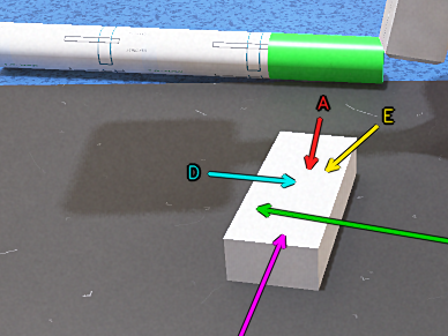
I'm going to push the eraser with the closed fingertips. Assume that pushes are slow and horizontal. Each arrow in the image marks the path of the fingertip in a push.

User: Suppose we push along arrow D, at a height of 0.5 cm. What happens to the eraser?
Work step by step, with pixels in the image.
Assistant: The push goes from [209, 173] to [293, 181].
In the image, it goes mostly right.
The center of mass is at [297, 202].
The push's line passes above the center of mass.
Pushing right, above the center of mass, turns it clockwise.
Answer: It slides, and turns clockwise by about 30° (seen from above).
